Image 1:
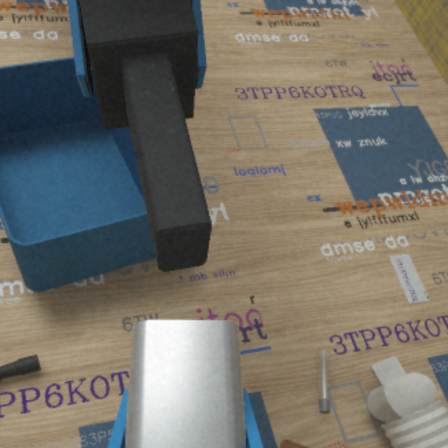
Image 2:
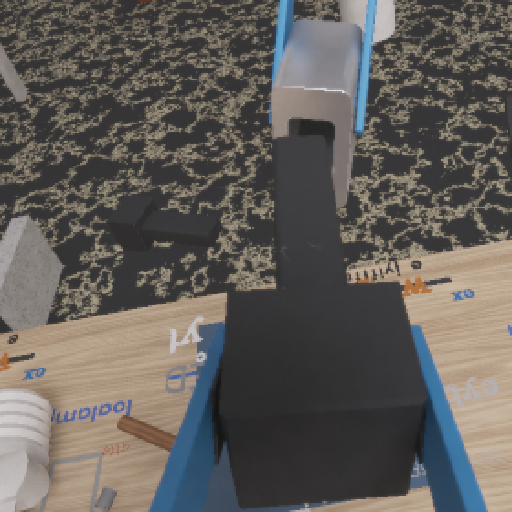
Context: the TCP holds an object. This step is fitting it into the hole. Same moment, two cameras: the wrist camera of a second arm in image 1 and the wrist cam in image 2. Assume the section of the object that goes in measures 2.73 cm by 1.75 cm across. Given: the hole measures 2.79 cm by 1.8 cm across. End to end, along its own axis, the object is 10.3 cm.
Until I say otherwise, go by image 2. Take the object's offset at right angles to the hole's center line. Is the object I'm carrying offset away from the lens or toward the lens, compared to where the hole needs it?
It's offset toward the lens.
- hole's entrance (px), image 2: (310, 148)
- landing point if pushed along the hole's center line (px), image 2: (312, 112)
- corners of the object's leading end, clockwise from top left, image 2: (276, 138), (322, 136), (322, 197), (279, 199)
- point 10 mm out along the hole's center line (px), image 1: (186, 332)
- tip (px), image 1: (184, 251)
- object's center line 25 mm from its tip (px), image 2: (304, 216)

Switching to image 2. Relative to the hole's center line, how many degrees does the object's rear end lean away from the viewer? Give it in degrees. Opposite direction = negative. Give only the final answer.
-10

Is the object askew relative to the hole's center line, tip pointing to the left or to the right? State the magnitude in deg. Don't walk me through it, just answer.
left, 10°

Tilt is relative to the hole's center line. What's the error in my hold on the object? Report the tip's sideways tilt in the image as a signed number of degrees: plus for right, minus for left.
-10°
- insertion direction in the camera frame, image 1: [0.00, 0.89, -0.45]
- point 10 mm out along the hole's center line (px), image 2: (307, 165)
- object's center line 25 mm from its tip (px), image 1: (169, 188)
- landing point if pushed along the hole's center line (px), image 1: (183, 336)
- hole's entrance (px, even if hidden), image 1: (186, 359)
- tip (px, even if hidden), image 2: (300, 168)
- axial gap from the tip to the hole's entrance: 31.0 mm
